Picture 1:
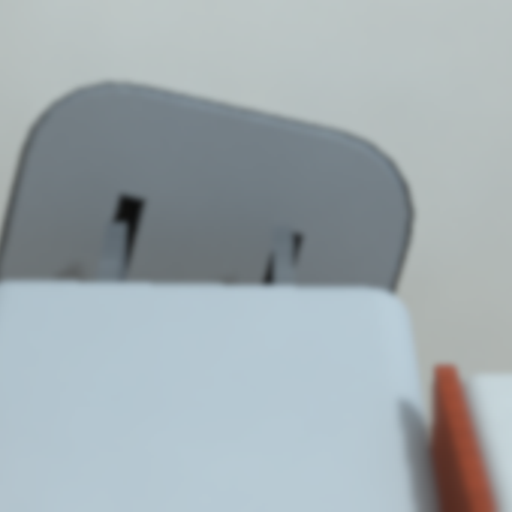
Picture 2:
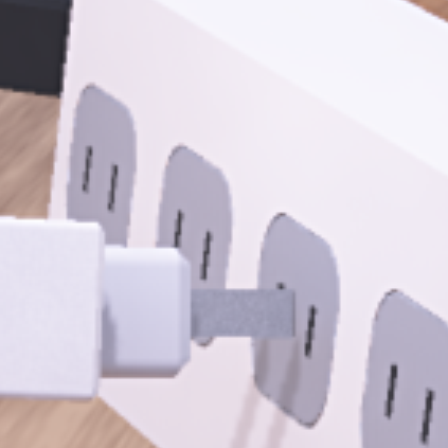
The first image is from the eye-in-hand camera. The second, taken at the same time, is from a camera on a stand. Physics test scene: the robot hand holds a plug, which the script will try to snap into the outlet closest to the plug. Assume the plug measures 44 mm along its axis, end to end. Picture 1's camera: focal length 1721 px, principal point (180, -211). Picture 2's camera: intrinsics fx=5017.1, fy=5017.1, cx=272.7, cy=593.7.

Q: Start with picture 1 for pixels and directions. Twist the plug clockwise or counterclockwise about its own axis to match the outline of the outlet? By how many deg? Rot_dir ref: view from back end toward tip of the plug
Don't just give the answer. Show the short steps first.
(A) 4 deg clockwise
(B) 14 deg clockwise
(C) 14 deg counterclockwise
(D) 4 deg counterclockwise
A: Across its tip, its midline runs from (107, 256) to (291, 260)
Matched to the outlet, that would run from (110, 236) to (288, 279)
So it's rolled about 14° counterclockwise
=> B
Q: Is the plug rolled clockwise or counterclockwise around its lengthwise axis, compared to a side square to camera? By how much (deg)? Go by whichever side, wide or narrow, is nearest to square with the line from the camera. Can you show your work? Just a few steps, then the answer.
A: Across its tip, its midline runs from (107, 256) to (291, 260)
Square to the camera, that would run from (107, 252) to (291, 264)
So it's rolled about 3° counterclockwise
=> 3 deg counterclockwise
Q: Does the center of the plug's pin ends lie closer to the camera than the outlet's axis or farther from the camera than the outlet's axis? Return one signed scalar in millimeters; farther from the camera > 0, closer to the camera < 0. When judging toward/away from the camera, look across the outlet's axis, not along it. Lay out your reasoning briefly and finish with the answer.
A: Picture 1: tip at (199, 258), outlet at (201, 253)
Picture 2: tip at (278, 313), outlet at (294, 320)
Let g be the gap along the axis, d the offset away from picture 1's camera, and s the offset to the right in picture 1
s ≈ -0.2 mm
In picture 1 it looks 0.4 mm out along the axis: 0.46 g + 0.89 d = 0.4
In picture 2 it looks 2.1 mm out along the axis: 0.94 g - 0.01 d - 0.35 s = 2.1
Solving: g = 2.2 mm, d = -0.7 mm
=> -0.7
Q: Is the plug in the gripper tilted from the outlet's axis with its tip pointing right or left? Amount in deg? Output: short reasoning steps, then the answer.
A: Tip at (199, 258)
20 mm back along its center line: (190, 414)
If it were straight, that would be at (202, 404)
The difference has a component of 12.6 px left
At about 15.18 px/mm, that's 12.6 / 15.18 = 0.8 mm
Its back end leans asin(0.8 / 20) = 2° that way, so its tip points right
=> 2 deg right
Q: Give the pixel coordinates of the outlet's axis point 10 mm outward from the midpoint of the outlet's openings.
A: (203, 319)
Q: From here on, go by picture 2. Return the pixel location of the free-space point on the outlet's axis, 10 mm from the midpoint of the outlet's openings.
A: (223, 316)
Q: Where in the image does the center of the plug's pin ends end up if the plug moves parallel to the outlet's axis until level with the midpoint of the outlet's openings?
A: (293, 314)
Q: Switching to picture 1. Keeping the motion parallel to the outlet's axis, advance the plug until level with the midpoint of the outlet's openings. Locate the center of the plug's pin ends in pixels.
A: (199, 244)
